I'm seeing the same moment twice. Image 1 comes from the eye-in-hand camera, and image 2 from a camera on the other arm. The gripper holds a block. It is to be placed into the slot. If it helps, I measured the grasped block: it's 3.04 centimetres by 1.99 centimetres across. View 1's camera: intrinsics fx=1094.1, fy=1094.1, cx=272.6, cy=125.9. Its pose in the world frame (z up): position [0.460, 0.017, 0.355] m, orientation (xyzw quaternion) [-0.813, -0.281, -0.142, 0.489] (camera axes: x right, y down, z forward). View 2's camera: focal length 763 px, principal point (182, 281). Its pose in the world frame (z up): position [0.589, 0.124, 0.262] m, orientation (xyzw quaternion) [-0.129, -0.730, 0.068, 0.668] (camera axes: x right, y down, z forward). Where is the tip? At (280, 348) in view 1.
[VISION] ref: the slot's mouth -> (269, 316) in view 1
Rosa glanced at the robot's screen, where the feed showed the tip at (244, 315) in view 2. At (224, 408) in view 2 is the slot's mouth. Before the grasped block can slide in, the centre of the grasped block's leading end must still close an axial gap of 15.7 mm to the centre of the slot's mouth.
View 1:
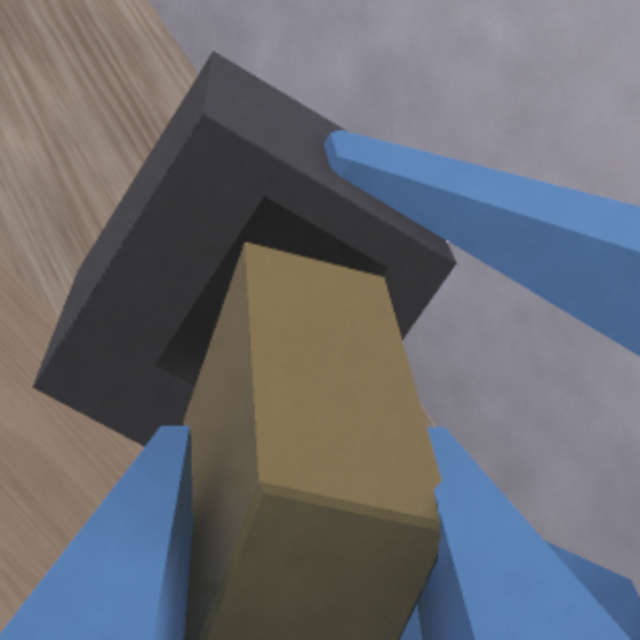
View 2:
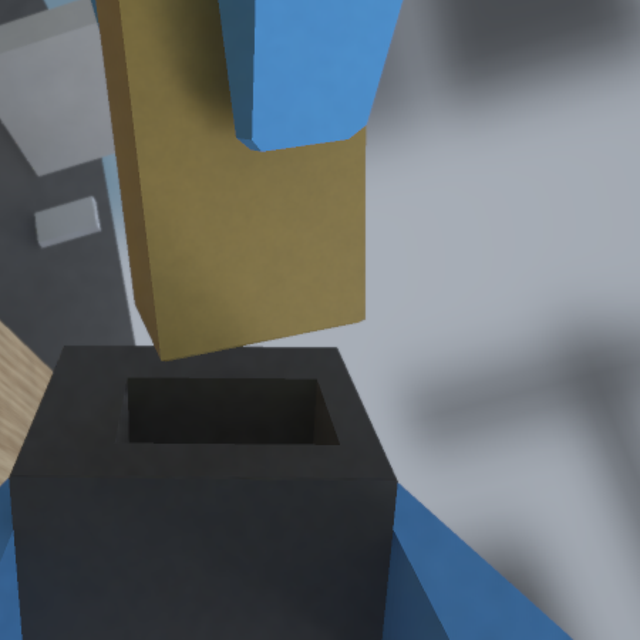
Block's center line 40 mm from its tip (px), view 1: (302, 561)
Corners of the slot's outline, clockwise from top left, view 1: (264, 195), (387, 267), (274, 430), (154, 365)
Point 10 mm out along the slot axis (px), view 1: (270, 346)
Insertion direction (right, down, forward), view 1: [-0.02, -0.26, 0.97]
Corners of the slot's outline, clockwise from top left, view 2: (127, 377), (317, 378), (340, 445), (114, 443)
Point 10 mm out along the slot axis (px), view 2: (225, 350)
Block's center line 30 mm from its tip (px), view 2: (231, 119)
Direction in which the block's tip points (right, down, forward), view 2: [0.09, 0.92, 0.39]
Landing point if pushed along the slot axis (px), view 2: (241, 407)
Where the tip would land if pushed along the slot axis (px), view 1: (278, 302)
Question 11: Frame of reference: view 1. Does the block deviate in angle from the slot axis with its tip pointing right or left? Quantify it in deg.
Left, 1°
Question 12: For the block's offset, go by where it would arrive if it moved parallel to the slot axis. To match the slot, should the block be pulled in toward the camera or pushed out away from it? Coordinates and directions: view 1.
Pushed out
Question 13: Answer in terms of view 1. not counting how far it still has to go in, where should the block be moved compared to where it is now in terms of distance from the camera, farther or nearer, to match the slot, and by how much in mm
farther, 2.4 mm
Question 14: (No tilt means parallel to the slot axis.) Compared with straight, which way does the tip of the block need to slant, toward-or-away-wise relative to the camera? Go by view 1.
Away from the camera
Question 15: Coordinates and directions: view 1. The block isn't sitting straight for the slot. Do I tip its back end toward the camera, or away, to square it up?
Toward
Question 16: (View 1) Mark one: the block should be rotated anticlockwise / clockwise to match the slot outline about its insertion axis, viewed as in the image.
clockwise
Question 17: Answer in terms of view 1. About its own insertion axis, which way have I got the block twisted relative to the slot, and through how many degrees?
Counterclockwise, through 15 degrees.
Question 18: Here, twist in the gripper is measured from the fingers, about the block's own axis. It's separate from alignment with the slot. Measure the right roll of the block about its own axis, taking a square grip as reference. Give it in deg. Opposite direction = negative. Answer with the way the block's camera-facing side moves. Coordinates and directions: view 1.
18
